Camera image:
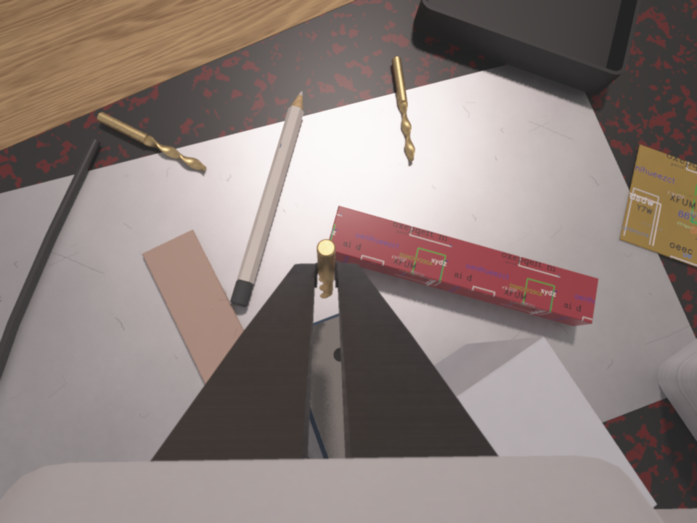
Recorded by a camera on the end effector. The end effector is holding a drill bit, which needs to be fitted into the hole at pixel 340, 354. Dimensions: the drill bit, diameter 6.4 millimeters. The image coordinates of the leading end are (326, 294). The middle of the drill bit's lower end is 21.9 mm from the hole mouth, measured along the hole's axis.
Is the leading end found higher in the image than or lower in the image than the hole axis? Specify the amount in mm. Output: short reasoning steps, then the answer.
Leading end at (326, 294), hole at (340, 354)
Gap along the axis ≈ 21.9 mm
Pushed straight in, it lands at (323, 300)
Its miss has a component of 54.4 px toward the top of the picture
Scale that way ≈ 1.97 px/mm
Offset = 54.4 / 1.97 = 27.6 mm
Answer: 27.6 mm higher

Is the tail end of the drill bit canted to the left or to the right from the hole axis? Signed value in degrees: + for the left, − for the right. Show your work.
Leading end at (326, 294)
50 mm back along its center line: (326, 266)
If it were straight, that would be at (333, 276)
The difference has a component of 7.6 px to the left
At about 2.7 px/mm, that's 7.6 / 2.7 = 2.8 mm
Its tail end leans asin(2.8 / 50) = 3° that way, so its leading end points to the right
Answer: 3

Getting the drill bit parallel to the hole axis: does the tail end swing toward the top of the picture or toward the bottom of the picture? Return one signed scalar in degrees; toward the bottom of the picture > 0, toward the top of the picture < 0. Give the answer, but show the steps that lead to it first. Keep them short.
Leading end at (326, 294)
50 mm back along its center line: (326, 266)
If it were straight, that would be at (333, 276)
The difference has a component of 10.5 px toward the top of the picture
At about 2.66 px/mm, that's 10.5 / 2.66 = 3.9 mm
Its tail end leans asin(3.9 / 50) = 4° that way, so its leading end points toward the bottom of the picture
Answer: 4

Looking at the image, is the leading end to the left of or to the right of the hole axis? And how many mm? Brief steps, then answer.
Leading end at (326, 294), hole at (340, 354)
Gap along the axis ≈ 21.9 mm
Pushed straight in, it lands at (323, 300)
Its miss has a component of 16.6 px to the left
Scale that way ≈ 1.95 px/mm
Offset = 16.6 / 1.95 = 8.5 mm
Answer: 8.5 mm left
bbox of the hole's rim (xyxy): [333, 347, 347, 361]
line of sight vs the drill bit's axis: 12 deg
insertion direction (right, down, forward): [-0.09, 0.20, 0.98]
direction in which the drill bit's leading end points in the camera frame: [-0.03, 0.28, 0.96]
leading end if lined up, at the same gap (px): (344, 354)
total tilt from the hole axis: 6 deg
